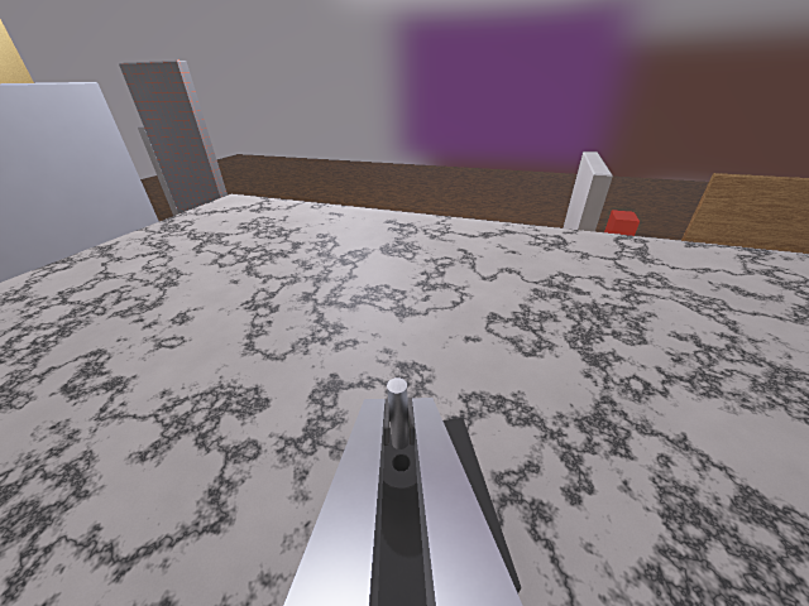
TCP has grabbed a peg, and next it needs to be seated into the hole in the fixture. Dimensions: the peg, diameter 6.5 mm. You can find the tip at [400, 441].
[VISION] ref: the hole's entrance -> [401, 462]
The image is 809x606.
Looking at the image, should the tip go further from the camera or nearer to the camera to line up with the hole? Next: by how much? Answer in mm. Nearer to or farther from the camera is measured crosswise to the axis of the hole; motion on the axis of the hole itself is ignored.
4.6 mm further

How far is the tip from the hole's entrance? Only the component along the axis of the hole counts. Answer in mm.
22.0 mm

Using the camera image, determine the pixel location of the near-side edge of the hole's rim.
[401, 471]

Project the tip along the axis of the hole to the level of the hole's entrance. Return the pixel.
[401, 473]

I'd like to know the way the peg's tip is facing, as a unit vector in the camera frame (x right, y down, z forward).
[0.04, 0.85, 0.52]
